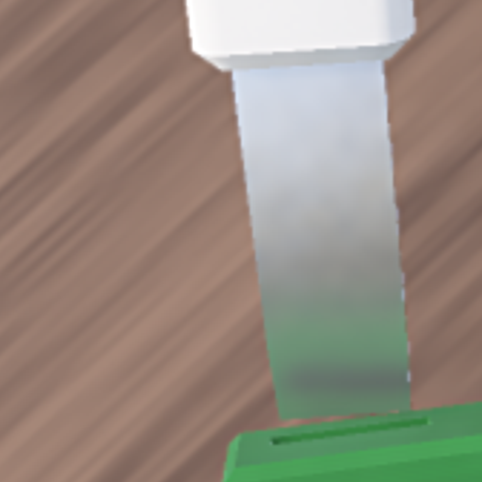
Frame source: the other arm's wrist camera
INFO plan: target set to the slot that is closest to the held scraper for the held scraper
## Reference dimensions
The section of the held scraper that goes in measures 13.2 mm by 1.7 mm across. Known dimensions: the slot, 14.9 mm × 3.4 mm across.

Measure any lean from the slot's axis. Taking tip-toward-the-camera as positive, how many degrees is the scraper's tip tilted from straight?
-20 degrees
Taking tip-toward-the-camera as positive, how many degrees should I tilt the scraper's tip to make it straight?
20 degrees
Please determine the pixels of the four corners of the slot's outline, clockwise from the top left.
[271, 437], [428, 417], [431, 423], [271, 445]
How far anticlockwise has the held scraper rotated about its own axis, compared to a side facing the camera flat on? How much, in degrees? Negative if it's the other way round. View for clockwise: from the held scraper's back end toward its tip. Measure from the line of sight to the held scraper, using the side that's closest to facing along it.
-6
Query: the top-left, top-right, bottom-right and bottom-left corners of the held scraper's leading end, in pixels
[280, 415], [411, 406], [411, 410], [280, 420]
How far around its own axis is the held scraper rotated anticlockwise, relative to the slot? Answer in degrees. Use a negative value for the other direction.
-8
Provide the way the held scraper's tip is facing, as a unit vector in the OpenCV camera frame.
[0.06, 0.93, 0.35]
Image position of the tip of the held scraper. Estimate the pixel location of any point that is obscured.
[345, 413]
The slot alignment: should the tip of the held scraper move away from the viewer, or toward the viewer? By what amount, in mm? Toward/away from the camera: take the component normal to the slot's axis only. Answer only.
Toward, 5.2 mm
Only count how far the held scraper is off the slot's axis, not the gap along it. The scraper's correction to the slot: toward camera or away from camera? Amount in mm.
Toward camera, 5.2 mm.
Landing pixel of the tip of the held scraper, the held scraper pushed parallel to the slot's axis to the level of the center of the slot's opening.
[346, 421]
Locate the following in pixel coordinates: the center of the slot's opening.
[351, 430]
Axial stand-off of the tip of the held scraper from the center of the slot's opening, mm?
0.8 mm
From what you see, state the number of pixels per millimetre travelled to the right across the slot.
10.8
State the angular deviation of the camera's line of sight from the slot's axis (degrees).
79°
